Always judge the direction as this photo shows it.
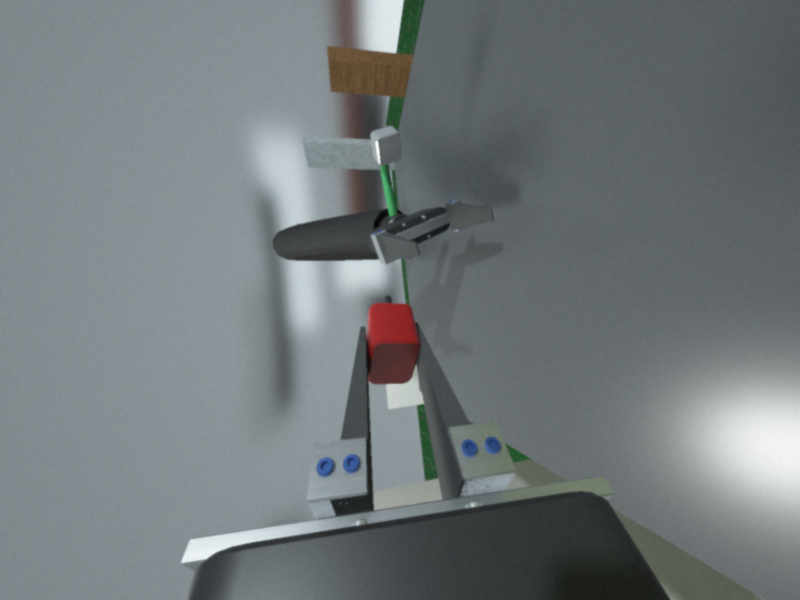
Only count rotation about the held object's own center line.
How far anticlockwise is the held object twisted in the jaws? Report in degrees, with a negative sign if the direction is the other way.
-7
